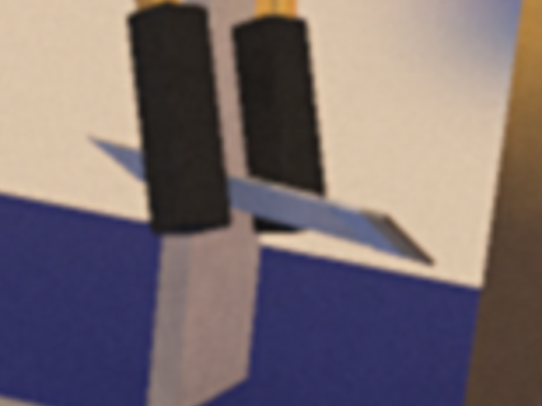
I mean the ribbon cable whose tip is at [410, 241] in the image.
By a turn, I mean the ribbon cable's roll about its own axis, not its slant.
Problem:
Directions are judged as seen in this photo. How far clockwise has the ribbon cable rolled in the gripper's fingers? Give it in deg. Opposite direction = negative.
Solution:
31.2
